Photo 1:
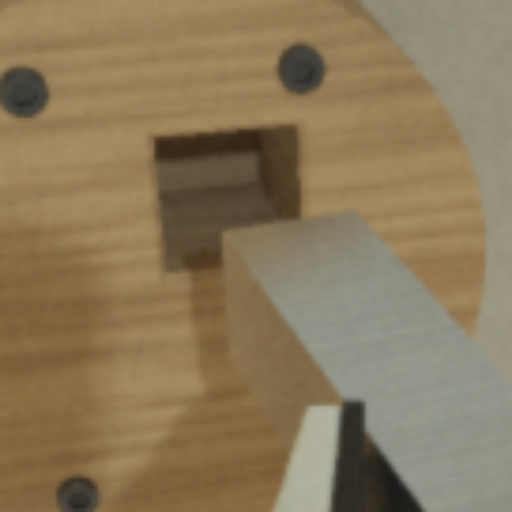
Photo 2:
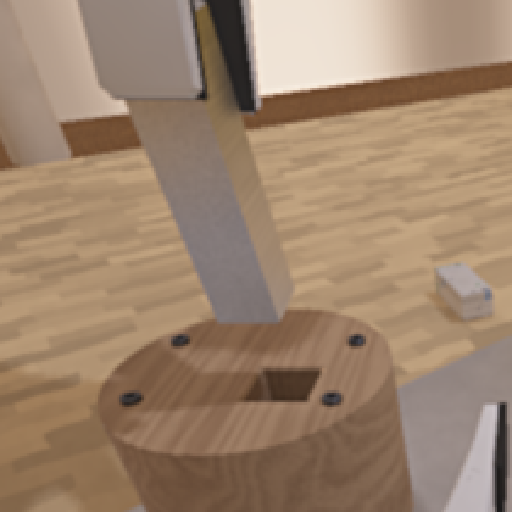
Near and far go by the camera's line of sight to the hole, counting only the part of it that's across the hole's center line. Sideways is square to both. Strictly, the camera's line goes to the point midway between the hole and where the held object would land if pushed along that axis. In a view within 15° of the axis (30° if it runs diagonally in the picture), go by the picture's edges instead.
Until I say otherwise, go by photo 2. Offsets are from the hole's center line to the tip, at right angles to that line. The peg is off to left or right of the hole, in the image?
Left
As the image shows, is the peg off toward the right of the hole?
No
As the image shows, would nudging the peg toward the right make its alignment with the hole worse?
No
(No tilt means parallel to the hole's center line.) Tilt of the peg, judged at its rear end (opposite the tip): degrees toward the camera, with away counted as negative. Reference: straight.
6°
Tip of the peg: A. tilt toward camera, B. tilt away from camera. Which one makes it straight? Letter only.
A
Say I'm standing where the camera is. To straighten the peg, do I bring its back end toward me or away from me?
Away
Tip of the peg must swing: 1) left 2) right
1
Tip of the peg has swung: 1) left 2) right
2
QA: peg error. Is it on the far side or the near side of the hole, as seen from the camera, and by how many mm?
Near side, 1.7 mm
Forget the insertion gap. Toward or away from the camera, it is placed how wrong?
Too much toward the camera
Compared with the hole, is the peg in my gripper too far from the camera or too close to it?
It's too close to the camera.
